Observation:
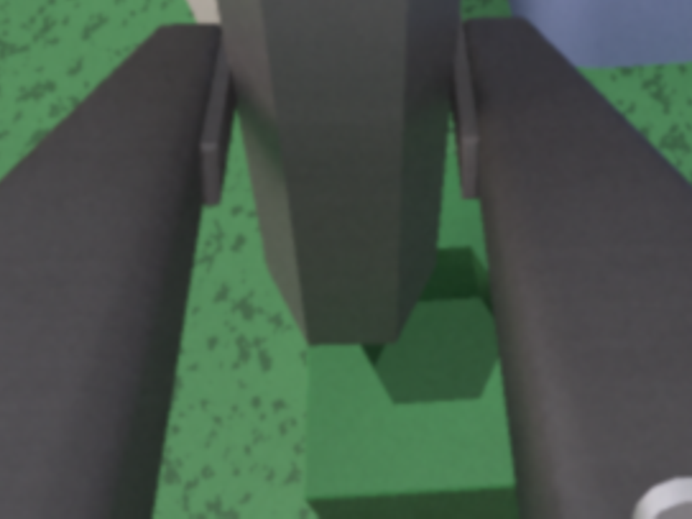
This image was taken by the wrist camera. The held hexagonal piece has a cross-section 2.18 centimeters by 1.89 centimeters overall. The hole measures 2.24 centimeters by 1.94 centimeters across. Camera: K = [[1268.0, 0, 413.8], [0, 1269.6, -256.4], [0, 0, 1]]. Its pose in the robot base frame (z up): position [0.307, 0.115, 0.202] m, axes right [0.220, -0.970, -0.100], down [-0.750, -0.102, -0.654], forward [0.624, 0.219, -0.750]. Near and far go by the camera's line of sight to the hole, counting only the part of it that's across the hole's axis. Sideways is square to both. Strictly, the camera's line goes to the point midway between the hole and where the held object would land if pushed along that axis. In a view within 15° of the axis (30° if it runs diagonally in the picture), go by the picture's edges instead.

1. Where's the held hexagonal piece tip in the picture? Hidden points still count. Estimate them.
(352, 270)
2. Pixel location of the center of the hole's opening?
(433, 322)
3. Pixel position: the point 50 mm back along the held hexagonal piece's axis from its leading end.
(343, 95)
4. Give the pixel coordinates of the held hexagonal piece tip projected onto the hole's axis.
(426, 296)
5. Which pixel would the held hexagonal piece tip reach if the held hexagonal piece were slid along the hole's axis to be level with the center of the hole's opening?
(362, 296)
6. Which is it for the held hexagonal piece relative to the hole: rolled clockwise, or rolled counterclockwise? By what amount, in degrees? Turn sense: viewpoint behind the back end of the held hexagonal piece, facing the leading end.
0°
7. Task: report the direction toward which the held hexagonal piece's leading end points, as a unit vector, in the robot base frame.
[-0.03, 0.12, -0.99]
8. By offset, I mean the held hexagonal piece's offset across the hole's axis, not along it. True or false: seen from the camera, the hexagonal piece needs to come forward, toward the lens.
True
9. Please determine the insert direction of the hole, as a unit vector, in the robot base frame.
[0.00, 0.00, -1.00]
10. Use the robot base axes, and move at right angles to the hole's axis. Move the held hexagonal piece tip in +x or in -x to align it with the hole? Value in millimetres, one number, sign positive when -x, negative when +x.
1.4
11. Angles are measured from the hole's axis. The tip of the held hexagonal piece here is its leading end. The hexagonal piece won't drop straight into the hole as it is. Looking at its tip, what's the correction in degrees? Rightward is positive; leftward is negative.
+7°
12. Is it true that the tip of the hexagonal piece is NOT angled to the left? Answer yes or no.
no
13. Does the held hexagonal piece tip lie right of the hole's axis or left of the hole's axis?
Left
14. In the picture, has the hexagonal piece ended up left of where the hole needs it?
Yes
